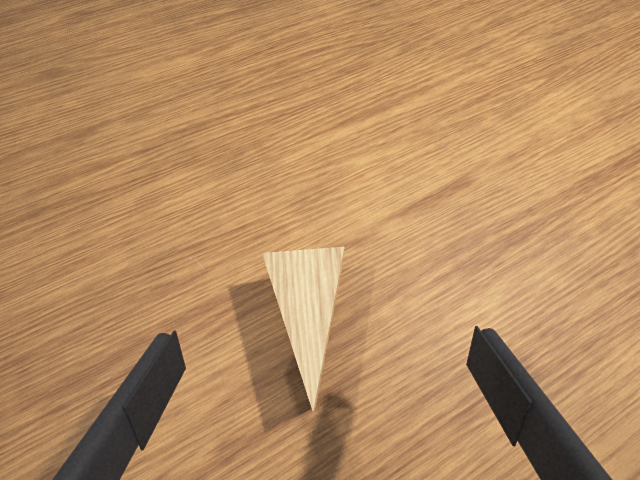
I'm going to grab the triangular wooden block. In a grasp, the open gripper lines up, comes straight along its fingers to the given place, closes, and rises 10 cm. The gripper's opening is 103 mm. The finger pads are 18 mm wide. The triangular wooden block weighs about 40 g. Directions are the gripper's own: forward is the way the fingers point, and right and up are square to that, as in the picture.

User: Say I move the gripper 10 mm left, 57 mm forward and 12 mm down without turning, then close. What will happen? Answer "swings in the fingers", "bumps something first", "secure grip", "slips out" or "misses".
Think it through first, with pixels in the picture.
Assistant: Open fingertips: [211, 291] and [400, 288]
Their height above the table: 27 mm
Way in: clear.
The fingers overlap it by 29 mm from their tips.
Width at the pads: 36 mm
Once gripped, the pads press on it about 15° from head-on.
Weight: about 40 g
Center of mass: [308, 305]
The pads can hold that.
Answer: secure grip
